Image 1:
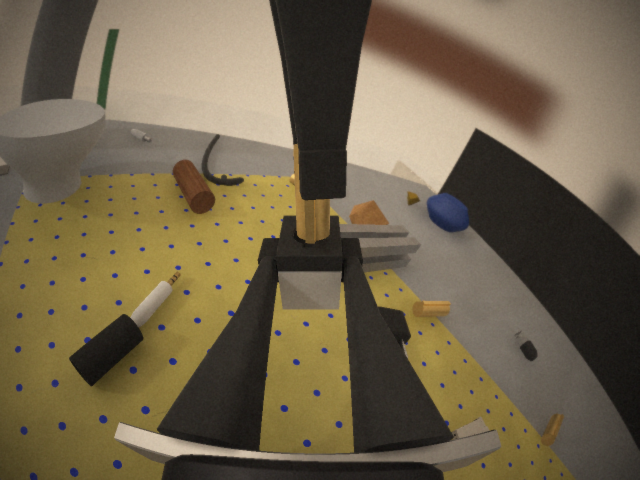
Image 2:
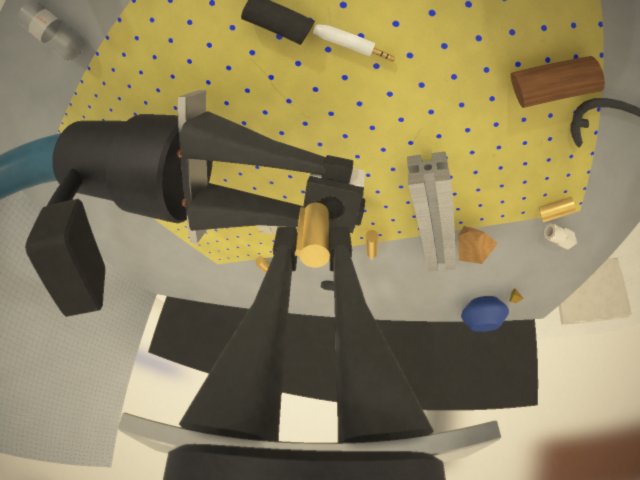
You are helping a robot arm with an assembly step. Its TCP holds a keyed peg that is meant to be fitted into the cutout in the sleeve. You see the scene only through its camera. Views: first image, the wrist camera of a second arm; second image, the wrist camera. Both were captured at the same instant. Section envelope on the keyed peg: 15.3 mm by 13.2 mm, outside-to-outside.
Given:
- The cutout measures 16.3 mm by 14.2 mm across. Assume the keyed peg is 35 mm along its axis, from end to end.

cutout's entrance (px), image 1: (310, 233)
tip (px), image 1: (313, 233)
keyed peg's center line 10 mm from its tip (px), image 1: (312, 209)
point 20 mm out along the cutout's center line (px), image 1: (309, 191)
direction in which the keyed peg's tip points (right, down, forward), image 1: [0.01, 0.88, 0.47]
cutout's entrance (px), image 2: (330, 208)
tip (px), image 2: (316, 213)
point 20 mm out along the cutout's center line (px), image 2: (325, 229)
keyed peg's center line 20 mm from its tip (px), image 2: (315, 235)
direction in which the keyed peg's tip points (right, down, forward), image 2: [0.01, -0.61, 0.79]
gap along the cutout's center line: 5 mm
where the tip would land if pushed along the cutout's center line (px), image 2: (317, 208)
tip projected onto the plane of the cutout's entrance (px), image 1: (313, 243)
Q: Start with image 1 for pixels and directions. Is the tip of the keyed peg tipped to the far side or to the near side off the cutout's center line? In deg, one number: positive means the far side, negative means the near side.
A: -9
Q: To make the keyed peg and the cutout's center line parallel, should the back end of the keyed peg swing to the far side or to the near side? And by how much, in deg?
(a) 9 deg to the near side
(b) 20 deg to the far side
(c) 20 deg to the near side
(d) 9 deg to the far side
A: a
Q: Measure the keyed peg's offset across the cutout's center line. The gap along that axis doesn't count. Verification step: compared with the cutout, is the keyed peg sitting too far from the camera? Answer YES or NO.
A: NO
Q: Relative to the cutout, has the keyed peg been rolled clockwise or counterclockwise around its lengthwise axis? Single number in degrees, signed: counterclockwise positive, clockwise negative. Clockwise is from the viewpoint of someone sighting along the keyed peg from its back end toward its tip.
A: -6
